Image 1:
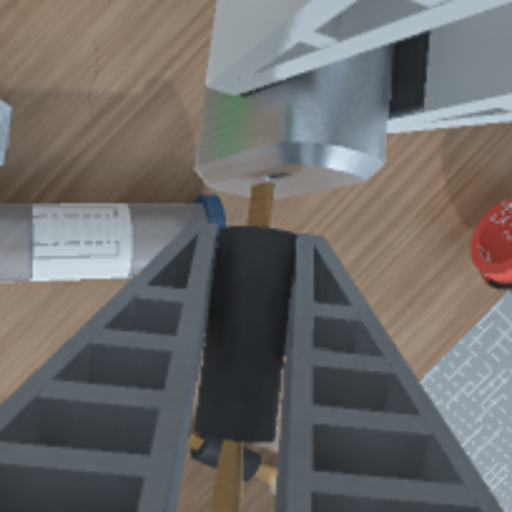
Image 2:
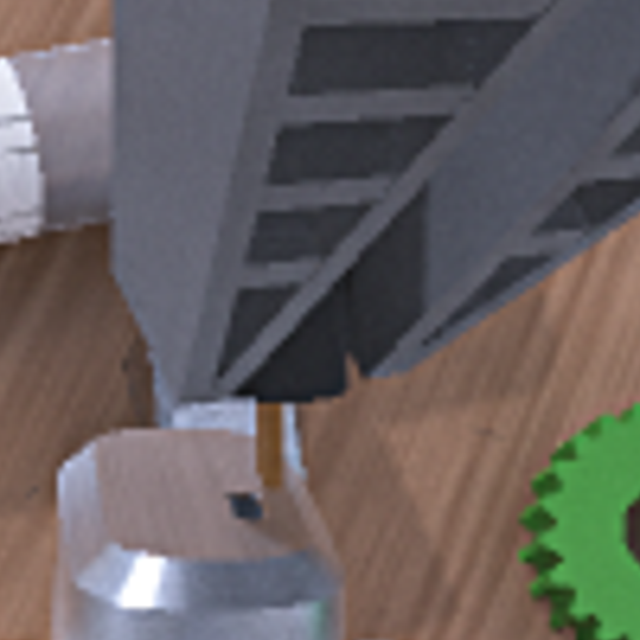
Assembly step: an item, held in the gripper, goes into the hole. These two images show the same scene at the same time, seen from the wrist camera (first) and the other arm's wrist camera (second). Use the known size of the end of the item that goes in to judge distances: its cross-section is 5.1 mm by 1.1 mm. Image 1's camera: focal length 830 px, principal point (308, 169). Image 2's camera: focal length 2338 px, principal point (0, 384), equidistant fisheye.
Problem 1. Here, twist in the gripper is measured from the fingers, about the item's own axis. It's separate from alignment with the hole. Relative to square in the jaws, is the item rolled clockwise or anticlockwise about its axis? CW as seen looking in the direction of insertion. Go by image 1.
clockwise
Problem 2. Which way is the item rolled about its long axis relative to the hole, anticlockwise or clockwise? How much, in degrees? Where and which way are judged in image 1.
Can't tell exactly from this view: somewhere between 21 deg clockwise and 8 deg anticlockwise. A closer look or another angle would help.
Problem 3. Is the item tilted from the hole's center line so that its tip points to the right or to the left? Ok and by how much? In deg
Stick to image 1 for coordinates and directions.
0 deg
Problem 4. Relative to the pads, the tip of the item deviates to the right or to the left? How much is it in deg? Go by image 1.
0 deg
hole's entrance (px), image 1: (277, 176)
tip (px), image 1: (263, 184)
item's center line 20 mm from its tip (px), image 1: (246, 328)
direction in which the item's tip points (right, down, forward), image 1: [0.10, -0.97, 0.20]
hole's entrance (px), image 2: (247, 505)
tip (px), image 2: (269, 480)
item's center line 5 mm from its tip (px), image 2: (271, 406)
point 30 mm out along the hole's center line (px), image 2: (260, 42)
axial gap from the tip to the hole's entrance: 1.3 mm
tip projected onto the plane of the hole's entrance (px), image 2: (268, 499)
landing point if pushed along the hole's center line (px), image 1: (264, 175)
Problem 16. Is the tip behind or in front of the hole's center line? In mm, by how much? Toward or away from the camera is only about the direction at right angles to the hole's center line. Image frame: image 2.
1.5 mm behind
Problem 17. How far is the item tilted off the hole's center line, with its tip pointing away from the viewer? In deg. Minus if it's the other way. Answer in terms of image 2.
-1
